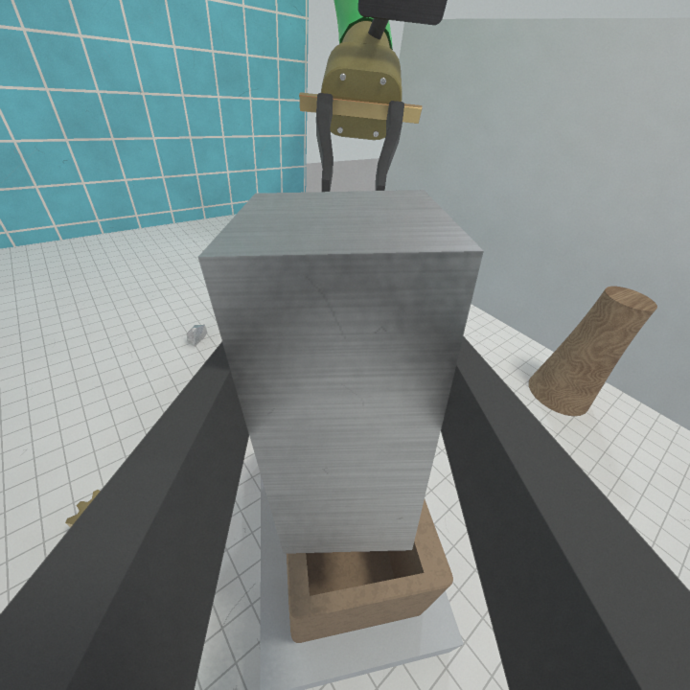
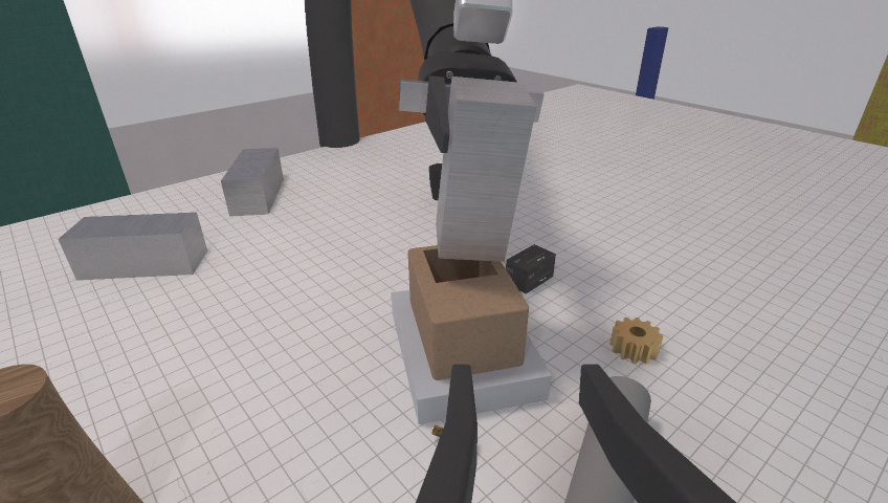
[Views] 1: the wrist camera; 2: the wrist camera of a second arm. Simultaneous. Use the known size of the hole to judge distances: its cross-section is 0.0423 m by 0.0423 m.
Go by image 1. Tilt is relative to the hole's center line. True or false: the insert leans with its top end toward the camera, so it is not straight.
False
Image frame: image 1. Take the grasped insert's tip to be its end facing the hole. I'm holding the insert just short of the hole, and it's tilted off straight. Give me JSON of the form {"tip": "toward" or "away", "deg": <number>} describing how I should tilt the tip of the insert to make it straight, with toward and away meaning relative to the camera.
{"tip": "away", "deg": 2}
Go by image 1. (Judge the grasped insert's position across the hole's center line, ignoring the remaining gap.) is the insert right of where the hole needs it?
no
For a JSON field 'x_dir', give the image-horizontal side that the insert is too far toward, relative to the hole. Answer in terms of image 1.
left
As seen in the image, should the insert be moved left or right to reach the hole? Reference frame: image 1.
Right
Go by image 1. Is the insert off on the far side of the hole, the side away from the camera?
Yes
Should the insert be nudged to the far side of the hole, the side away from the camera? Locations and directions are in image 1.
No
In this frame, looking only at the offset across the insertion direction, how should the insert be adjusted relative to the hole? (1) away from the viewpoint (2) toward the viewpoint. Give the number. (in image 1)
2
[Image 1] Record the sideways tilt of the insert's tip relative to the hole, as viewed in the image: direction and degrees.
Right, 7°
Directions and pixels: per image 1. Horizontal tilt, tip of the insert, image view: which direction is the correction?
Left
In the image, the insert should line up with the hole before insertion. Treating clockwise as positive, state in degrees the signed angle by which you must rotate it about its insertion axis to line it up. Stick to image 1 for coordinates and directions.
-10°
